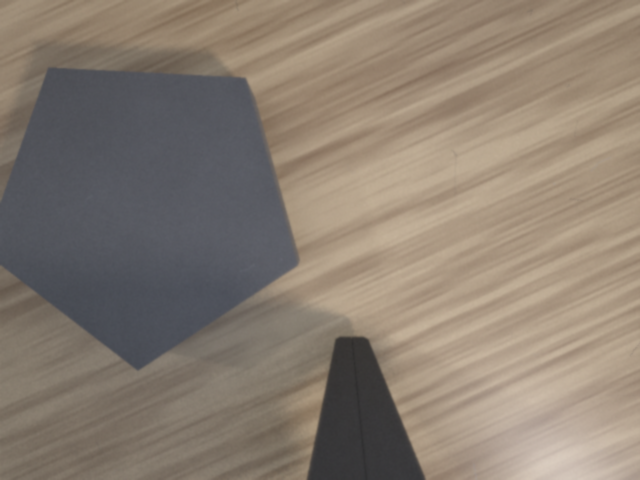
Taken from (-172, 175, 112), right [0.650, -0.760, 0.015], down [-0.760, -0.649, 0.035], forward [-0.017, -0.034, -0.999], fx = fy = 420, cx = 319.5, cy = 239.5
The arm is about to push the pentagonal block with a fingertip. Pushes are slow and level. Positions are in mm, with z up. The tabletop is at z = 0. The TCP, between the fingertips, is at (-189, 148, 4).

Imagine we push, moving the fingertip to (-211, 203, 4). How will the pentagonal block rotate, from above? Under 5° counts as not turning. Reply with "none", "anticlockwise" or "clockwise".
clockwise

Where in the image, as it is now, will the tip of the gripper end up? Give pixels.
(132, 267)

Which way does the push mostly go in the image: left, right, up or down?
left

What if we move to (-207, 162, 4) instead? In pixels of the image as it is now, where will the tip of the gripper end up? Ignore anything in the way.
(266, 360)

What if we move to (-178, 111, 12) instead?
(497, 410)
